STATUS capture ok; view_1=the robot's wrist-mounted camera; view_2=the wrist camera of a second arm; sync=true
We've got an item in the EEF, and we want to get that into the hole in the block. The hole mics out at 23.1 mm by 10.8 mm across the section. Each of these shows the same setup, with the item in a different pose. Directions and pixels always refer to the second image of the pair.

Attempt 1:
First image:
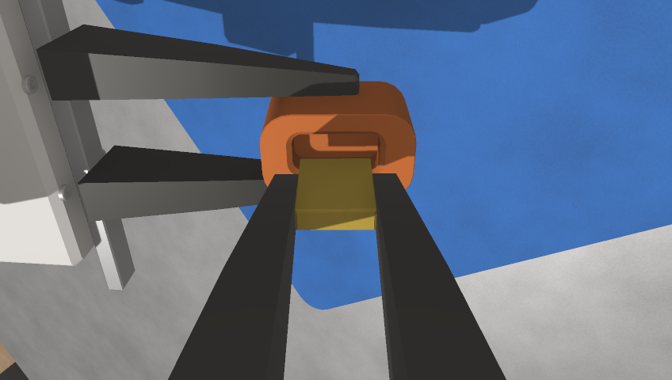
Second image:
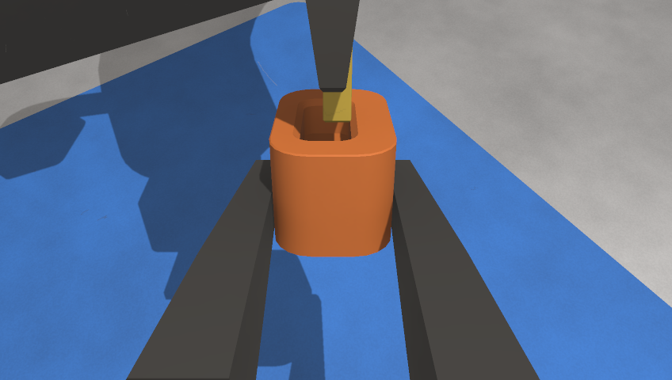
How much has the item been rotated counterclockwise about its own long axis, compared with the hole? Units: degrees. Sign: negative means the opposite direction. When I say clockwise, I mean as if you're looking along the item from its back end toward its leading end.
0

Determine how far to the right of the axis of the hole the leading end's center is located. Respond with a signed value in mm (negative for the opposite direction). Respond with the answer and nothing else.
+2.4

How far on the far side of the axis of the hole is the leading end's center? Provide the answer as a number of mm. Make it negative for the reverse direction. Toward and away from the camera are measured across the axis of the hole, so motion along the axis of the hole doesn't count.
-0.2

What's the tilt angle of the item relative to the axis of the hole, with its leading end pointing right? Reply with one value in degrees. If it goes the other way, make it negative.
0

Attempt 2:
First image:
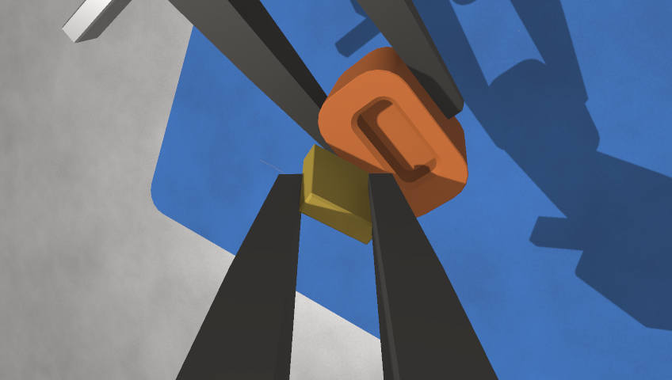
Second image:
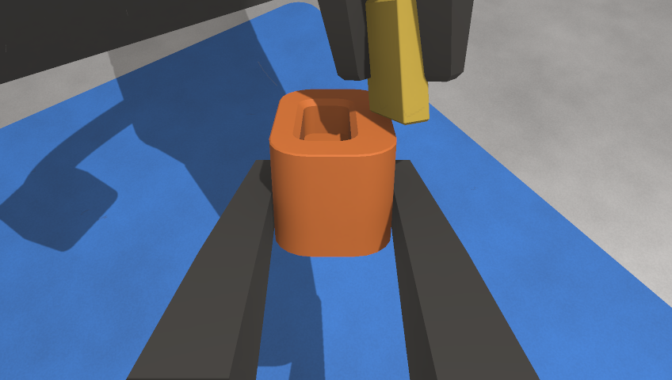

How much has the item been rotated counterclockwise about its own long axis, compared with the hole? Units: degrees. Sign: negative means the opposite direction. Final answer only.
+19

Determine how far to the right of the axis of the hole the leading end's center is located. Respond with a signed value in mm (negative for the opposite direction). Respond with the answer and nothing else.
+15.6

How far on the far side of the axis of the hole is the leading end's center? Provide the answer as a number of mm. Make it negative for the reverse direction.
-3.2

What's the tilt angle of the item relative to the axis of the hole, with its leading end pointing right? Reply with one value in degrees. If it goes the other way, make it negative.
+6

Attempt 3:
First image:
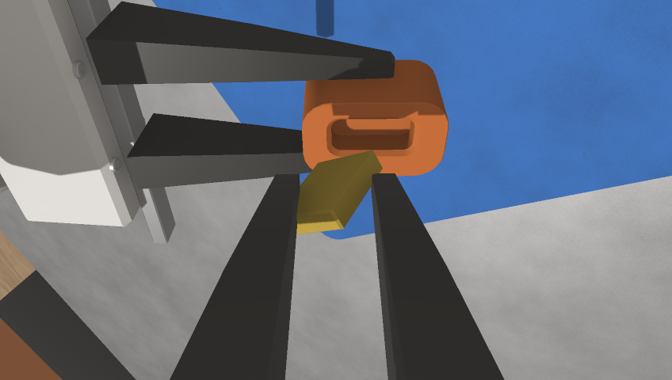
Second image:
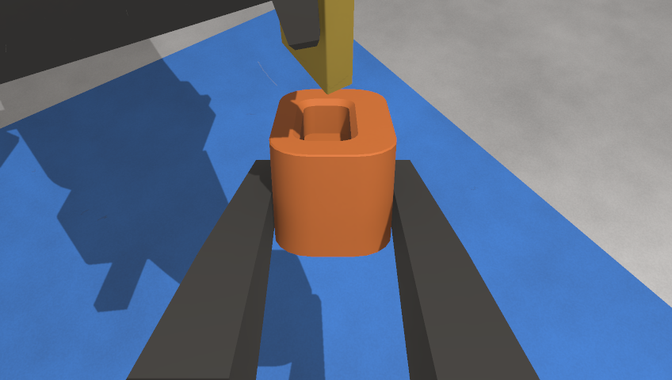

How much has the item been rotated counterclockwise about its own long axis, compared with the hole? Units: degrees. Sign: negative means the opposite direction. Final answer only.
+31

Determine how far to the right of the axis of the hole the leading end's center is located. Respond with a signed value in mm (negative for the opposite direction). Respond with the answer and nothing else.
-2.0

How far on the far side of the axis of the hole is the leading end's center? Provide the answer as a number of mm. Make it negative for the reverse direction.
-6.7

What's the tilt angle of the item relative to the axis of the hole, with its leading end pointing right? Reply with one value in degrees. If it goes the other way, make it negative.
+1

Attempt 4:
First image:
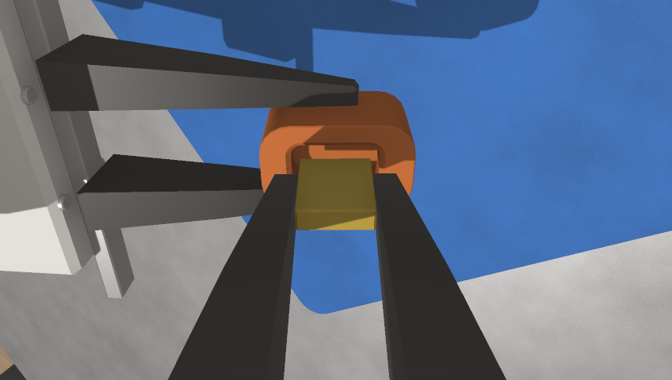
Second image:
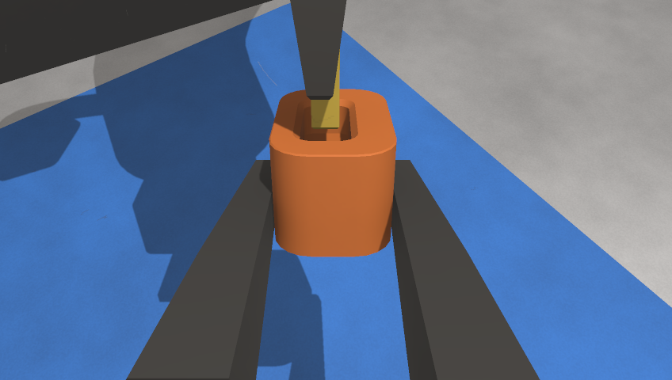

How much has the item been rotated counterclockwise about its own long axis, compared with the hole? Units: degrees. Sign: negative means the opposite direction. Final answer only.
0

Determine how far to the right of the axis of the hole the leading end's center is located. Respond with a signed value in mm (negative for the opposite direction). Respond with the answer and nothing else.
0.0

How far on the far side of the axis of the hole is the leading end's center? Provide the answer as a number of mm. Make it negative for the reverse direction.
0.0

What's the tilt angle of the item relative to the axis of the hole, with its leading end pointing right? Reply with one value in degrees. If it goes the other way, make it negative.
0

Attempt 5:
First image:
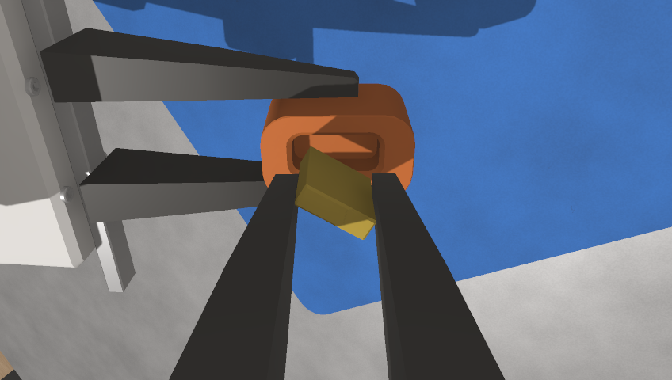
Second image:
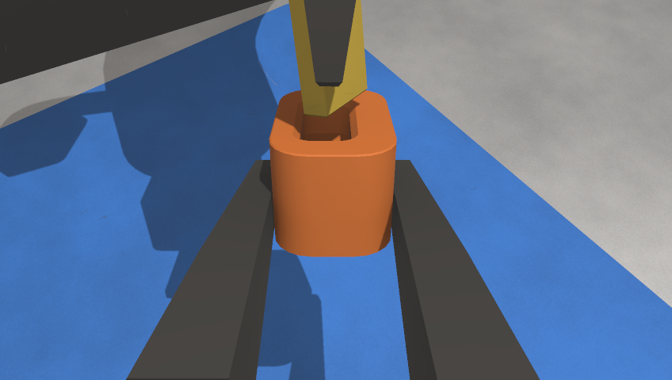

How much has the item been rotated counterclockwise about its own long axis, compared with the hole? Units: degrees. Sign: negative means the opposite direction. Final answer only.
-31

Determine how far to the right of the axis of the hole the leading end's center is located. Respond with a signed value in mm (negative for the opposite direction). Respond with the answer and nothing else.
+2.5

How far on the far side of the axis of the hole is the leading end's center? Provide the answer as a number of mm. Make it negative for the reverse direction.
0.0

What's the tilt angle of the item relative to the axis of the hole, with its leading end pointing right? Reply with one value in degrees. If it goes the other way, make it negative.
+6

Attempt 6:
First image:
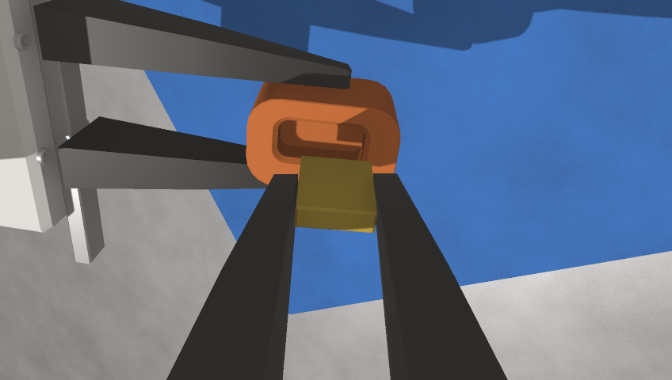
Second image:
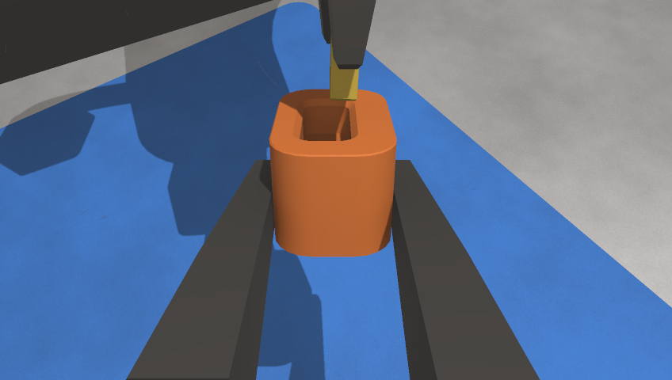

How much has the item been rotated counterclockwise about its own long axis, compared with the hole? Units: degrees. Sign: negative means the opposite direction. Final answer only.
0

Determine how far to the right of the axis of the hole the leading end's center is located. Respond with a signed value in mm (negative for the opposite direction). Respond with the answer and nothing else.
+3.7

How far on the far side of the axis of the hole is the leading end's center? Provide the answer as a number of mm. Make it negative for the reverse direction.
+4.4

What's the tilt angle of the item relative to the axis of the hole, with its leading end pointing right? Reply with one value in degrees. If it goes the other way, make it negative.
-2
